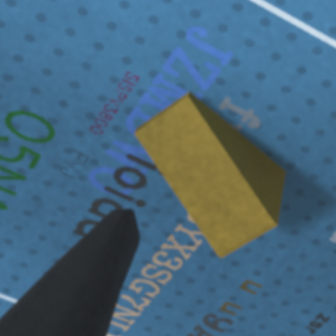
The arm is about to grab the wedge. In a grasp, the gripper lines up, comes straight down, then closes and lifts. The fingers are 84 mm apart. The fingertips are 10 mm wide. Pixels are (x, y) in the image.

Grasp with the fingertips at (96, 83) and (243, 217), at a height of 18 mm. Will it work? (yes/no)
no
